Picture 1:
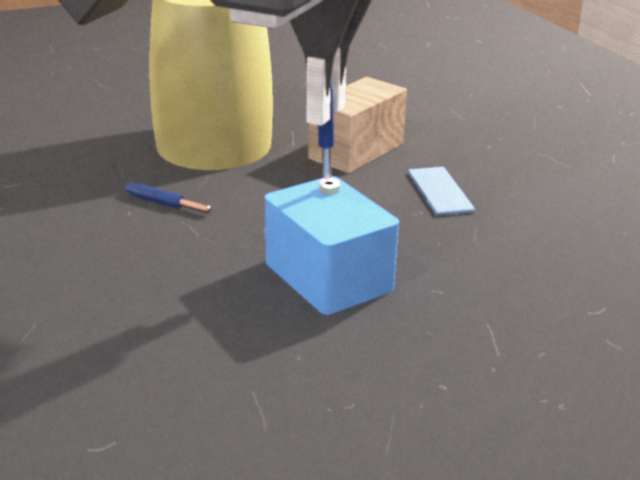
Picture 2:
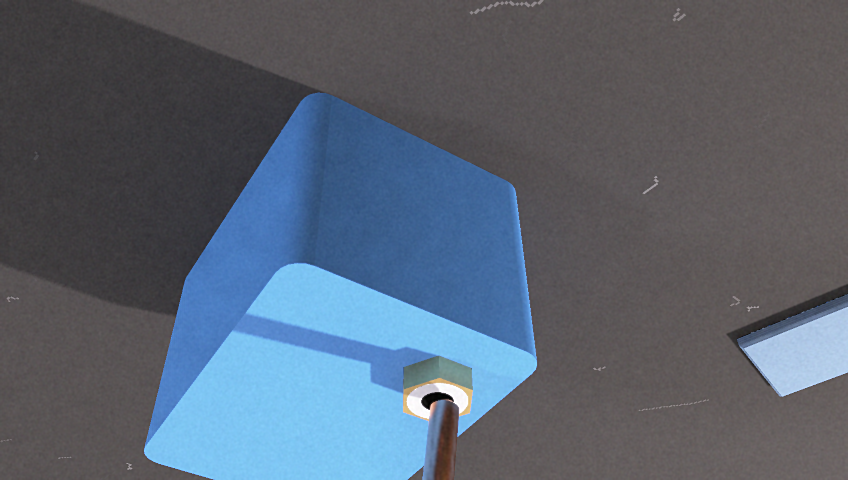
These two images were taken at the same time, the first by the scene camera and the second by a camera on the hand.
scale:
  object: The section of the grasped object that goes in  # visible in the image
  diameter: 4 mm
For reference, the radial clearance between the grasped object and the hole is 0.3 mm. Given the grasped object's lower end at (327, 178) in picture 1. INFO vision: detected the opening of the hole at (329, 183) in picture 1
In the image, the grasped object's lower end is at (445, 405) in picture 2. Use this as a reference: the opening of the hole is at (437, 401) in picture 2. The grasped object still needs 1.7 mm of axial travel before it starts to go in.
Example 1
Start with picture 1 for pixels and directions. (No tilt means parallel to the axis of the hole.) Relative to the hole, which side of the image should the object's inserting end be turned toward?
Left
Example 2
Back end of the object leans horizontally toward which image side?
Left
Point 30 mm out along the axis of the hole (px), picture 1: (330, 123)
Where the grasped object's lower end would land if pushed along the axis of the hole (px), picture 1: (327, 181)
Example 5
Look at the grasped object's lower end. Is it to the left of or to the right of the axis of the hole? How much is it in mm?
1.0 mm left
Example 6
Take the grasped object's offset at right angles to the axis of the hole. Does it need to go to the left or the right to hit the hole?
right
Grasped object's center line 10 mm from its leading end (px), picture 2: (439, 469)
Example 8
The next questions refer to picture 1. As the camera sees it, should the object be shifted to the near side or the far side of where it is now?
the near side
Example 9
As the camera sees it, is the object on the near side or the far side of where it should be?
the far side
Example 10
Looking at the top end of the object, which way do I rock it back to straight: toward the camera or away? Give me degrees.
Away from the camera, 5°
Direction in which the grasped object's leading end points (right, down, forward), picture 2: [0.09, -0.70, 0.71]
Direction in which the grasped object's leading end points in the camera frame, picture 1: [0.03, 0.81, 0.59]
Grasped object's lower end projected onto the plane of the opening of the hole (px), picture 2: (444, 395)
